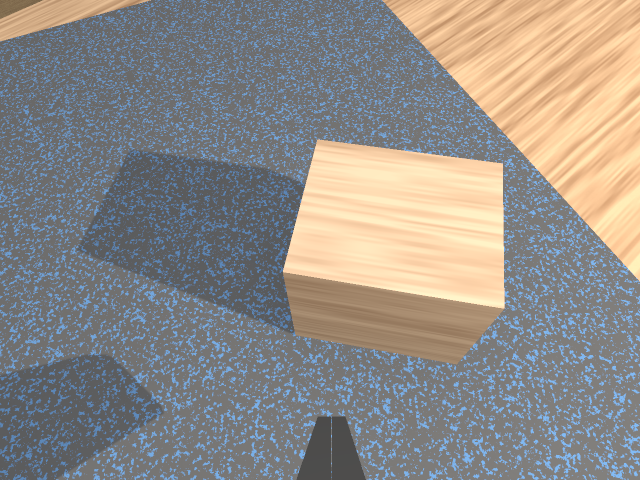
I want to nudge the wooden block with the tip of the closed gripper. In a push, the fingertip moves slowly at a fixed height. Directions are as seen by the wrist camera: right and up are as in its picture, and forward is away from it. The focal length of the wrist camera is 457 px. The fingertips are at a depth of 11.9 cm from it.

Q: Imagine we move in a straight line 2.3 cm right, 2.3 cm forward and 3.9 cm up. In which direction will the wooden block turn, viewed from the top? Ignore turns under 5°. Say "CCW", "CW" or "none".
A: CCW

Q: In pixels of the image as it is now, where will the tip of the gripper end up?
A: (404, 281)
